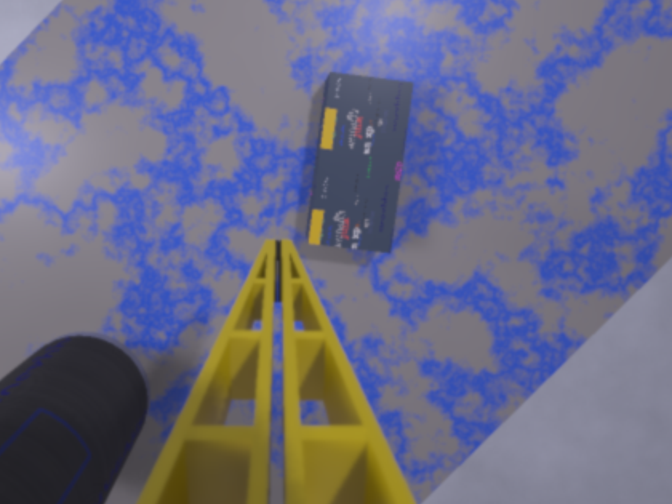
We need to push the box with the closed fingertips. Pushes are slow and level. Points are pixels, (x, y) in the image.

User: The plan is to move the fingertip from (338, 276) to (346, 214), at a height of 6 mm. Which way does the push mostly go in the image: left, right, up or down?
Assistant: up

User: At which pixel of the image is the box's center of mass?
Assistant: (356, 162)

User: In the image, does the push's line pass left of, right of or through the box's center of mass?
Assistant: Through it

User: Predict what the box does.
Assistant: It slides along with almost no turn.
